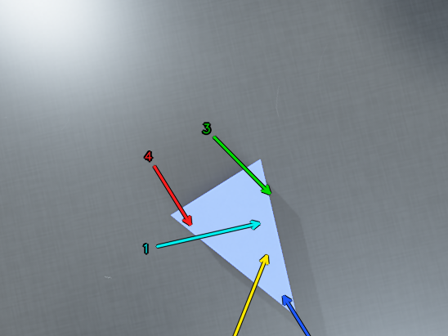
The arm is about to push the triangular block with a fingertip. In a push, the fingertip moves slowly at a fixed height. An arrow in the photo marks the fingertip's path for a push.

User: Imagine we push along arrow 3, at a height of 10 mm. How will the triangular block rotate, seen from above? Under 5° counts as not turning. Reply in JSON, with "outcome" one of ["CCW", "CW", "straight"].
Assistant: {"outcome": "CW"}
